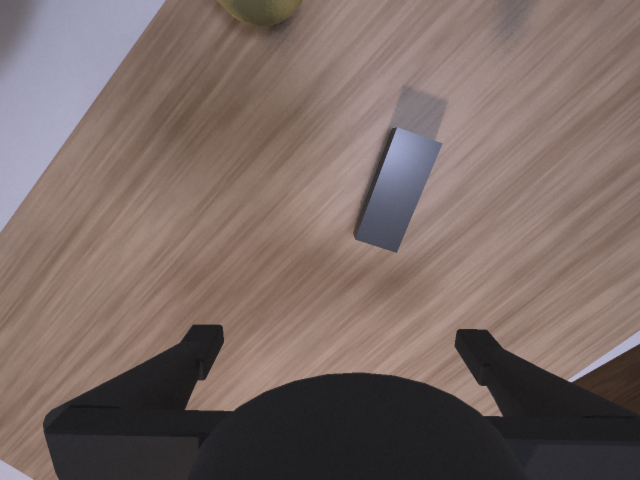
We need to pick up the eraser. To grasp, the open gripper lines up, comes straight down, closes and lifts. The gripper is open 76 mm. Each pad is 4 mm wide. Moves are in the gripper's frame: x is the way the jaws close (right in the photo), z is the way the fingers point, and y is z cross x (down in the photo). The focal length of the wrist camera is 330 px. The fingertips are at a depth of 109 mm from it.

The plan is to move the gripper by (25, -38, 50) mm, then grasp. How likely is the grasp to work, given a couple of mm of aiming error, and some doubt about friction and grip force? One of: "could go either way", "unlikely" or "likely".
unlikely

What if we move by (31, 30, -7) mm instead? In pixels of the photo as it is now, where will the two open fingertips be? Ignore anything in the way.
(315, 423) and (542, 428)

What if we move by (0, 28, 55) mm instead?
(258, 322) and (407, 325)

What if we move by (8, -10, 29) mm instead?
(262, 273) and (450, 276)
